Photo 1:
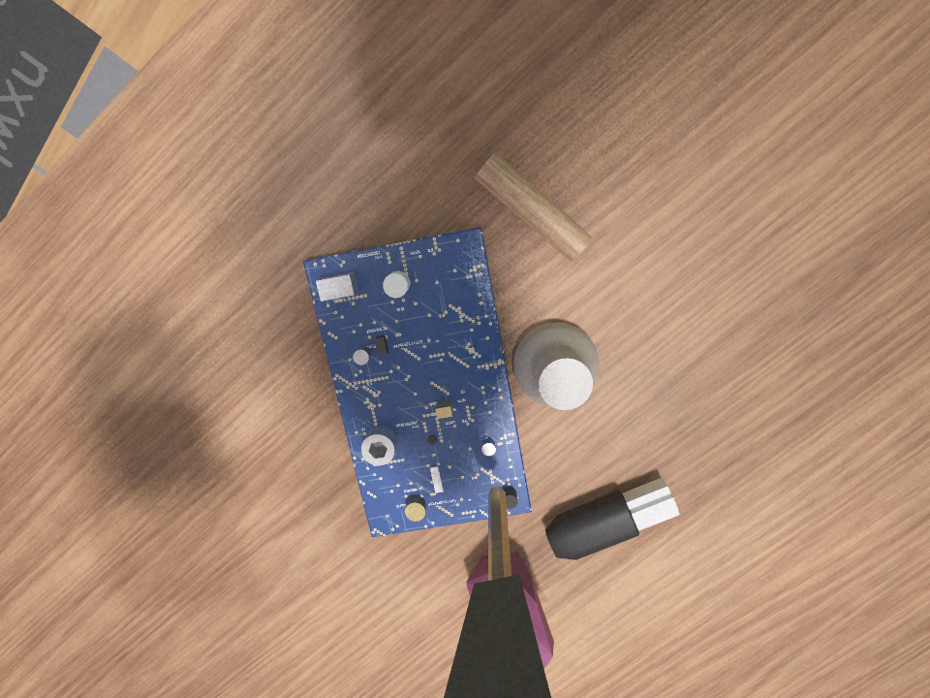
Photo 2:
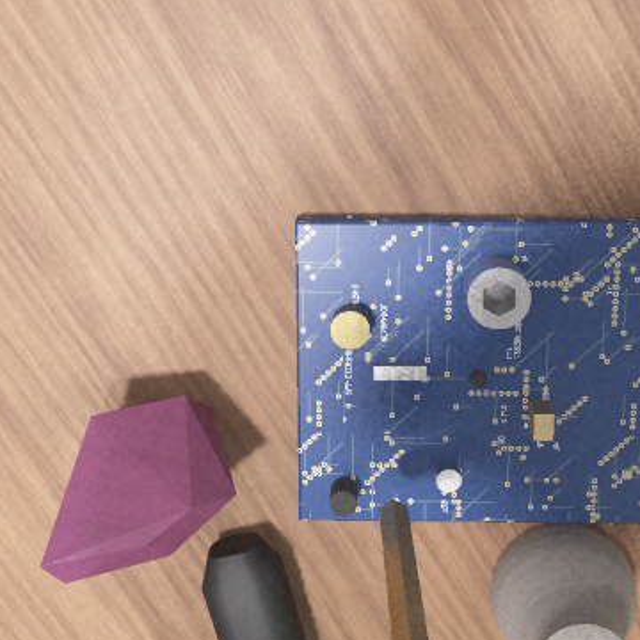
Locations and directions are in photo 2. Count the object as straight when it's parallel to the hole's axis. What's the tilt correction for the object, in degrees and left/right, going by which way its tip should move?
2.9° right

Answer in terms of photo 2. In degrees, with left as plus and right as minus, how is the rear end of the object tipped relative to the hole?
-2.9°

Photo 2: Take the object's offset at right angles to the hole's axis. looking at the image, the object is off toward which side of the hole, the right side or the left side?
the left side

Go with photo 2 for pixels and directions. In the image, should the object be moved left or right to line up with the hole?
Right

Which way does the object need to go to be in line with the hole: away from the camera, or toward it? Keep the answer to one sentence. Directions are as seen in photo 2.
It needs to go toward the camera.
